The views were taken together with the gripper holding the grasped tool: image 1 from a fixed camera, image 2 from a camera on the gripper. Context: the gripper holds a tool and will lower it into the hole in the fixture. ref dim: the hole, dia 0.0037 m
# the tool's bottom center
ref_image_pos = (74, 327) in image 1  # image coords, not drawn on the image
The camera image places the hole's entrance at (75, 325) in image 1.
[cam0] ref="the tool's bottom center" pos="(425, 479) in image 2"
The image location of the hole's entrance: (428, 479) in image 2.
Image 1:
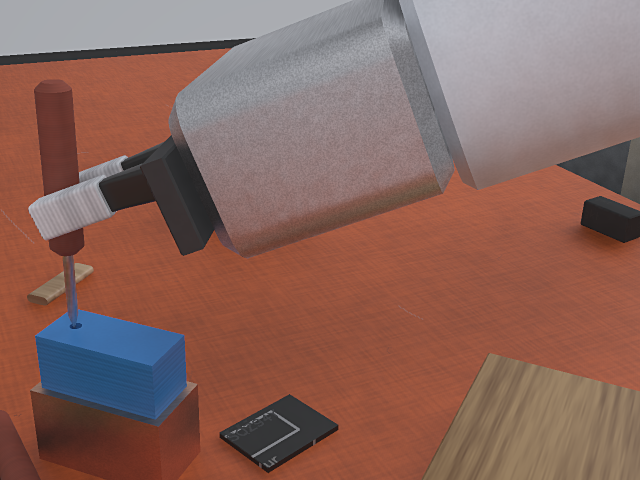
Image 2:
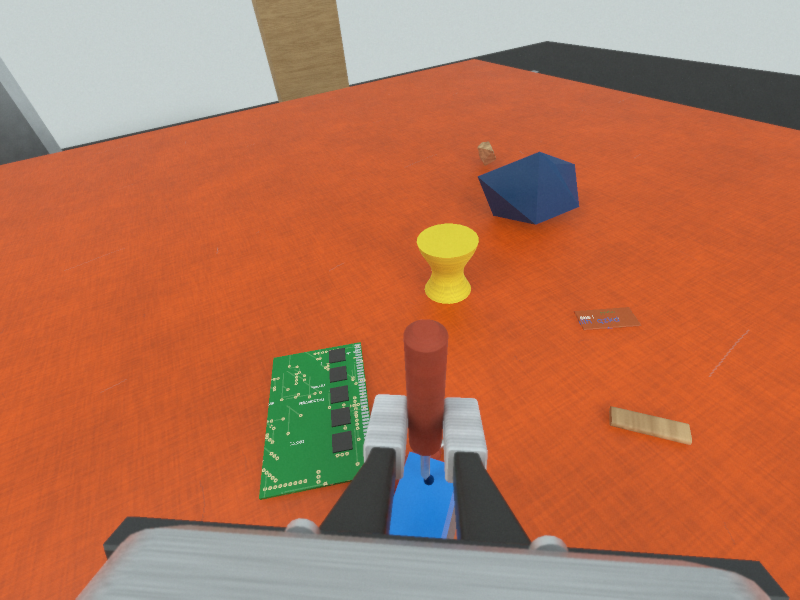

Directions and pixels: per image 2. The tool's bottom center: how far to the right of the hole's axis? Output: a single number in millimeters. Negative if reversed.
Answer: -1.2
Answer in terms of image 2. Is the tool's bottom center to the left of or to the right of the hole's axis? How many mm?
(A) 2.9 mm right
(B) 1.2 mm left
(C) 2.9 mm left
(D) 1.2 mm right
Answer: B
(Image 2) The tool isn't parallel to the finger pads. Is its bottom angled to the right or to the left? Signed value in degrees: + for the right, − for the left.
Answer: +1
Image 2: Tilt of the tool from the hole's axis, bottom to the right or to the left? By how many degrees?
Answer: 2° left
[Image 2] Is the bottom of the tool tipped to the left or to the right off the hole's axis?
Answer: Left
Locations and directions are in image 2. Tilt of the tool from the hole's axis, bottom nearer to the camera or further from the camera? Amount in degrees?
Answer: 0°
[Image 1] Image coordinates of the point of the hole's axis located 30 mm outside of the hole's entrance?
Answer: (66, 235)
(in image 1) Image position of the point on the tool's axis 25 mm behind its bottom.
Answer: (67, 251)
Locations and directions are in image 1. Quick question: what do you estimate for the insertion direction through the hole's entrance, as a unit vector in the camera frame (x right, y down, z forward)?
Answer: [-0.03, 0.91, 0.42]
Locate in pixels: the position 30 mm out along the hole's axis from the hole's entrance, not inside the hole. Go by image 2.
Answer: (425, 434)
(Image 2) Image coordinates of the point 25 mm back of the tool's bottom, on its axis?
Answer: (425, 442)
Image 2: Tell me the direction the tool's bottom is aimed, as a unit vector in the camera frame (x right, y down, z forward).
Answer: [0.05, 0.75, 0.66]
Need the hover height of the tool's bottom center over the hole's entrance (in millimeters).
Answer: 0.2
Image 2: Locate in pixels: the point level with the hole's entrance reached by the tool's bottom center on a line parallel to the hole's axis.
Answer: (425, 479)
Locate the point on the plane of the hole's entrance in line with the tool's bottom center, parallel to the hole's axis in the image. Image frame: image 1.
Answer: (74, 328)
